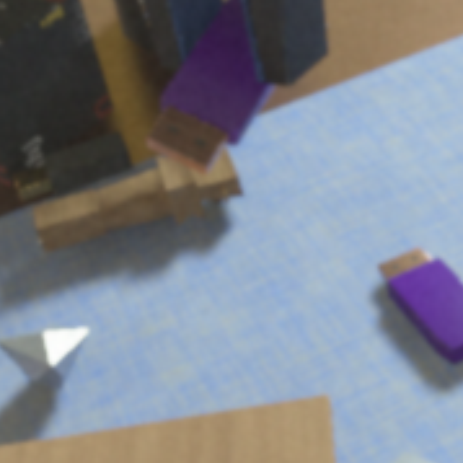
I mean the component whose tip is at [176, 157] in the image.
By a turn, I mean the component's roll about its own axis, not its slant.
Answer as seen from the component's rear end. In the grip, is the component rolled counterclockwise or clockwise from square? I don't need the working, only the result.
Counterclockwise
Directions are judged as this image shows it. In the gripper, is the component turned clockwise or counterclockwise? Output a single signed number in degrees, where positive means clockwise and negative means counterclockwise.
27
